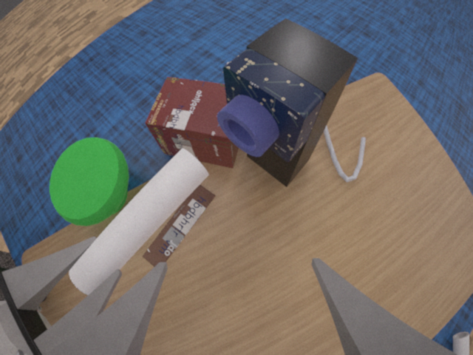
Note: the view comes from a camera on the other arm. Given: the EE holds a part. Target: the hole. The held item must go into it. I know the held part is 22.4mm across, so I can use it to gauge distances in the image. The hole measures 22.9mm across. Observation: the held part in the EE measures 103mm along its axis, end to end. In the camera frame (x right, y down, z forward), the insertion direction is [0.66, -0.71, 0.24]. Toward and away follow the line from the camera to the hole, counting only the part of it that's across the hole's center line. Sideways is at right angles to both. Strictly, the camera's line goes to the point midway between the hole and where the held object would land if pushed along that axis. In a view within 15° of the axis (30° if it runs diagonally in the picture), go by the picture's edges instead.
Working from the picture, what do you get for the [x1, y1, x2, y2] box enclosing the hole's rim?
[225, 121, 252, 148]
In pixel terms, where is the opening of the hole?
(238, 135)
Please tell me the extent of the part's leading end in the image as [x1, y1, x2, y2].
[181, 148, 208, 175]
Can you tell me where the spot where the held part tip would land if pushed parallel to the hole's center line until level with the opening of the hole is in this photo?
(230, 127)
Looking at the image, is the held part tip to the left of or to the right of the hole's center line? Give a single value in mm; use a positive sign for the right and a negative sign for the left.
-7.3
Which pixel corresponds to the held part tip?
(195, 162)
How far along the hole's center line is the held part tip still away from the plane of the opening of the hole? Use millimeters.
31.3 mm
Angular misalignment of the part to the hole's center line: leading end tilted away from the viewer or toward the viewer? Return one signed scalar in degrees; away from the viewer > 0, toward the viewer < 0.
-1
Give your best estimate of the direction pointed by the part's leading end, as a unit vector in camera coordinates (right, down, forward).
[0.67, -0.71, 0.22]
